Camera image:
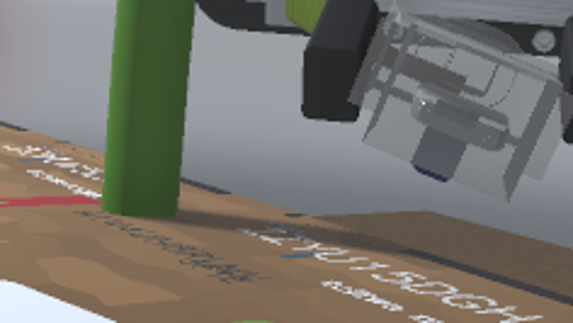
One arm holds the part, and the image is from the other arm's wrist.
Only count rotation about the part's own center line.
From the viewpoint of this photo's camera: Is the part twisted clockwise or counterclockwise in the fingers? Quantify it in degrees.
clockwise, 18°

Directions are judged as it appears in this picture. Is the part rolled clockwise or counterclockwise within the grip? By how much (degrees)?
clockwise, 18°

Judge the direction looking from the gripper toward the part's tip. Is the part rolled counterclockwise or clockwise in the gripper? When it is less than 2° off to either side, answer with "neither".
counterclockwise
